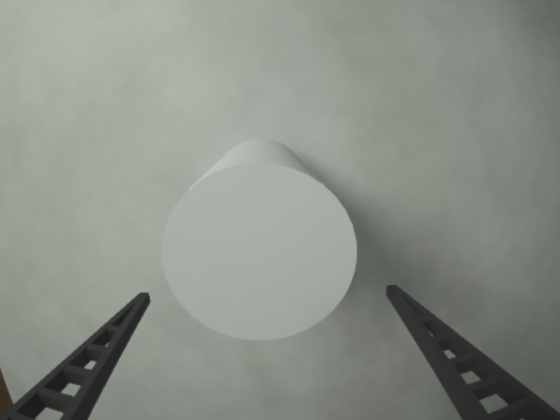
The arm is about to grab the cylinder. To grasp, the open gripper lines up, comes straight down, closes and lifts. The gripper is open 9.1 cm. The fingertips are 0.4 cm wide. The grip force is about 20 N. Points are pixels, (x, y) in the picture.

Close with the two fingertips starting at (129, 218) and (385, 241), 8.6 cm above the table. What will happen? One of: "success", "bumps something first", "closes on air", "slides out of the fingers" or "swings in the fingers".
success
